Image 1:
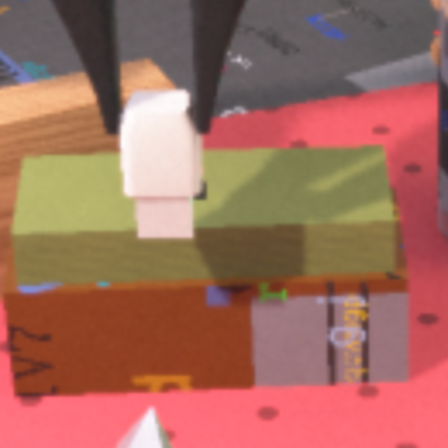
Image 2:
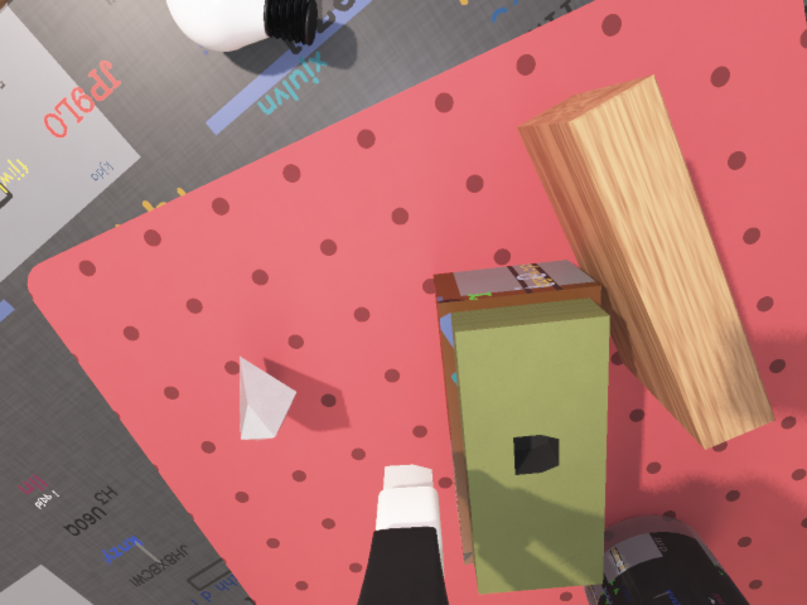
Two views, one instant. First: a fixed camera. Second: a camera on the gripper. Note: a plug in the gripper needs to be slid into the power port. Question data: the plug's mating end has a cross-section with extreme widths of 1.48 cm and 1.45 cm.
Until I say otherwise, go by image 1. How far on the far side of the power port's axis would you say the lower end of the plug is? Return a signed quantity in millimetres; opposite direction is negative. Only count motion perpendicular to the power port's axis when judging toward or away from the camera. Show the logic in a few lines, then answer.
Image 1: tip at [166, 225], power port at [181, 188]
Image 2: tip at [409, 483], power port at [536, 454]
Let g be the gap along the axis, d the offset away from image 1's camera, and s the offset to the right in image 1
s ≈ -4.7 mm
In image 1 it looks -10.1 mm out along the axis: 0.88 g + 0.48 d = -10.1
In image 2 it looks -40.5 mm across the axis (right is positive): 0.97 d - 0.24 s = -40.5
Solving: g = 11.9 mm, d = -42.9 mm
Answer: -42.9
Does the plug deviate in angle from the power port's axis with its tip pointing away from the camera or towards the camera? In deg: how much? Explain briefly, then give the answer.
If it were straight, the plug would be seen about 60° from end-on
It's seen about 60° from end-on
Its rear end leans 60 - 60 = 0°
Answer: 0°
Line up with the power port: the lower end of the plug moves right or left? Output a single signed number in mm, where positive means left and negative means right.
-4.7
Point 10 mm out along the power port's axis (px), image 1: [179, 158]
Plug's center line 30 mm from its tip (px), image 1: [160, 128]
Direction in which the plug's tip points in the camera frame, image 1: [-0.01, 0.85, 0.53]
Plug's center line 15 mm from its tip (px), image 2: [410, 519]
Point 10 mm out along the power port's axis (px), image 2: [544, 474]
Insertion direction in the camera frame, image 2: [0.00, -0.33, 0.94]
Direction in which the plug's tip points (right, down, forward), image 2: [0.00, -0.33, 0.94]
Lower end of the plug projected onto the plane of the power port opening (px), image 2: [409, 459]
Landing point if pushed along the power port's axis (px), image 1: [169, 262]
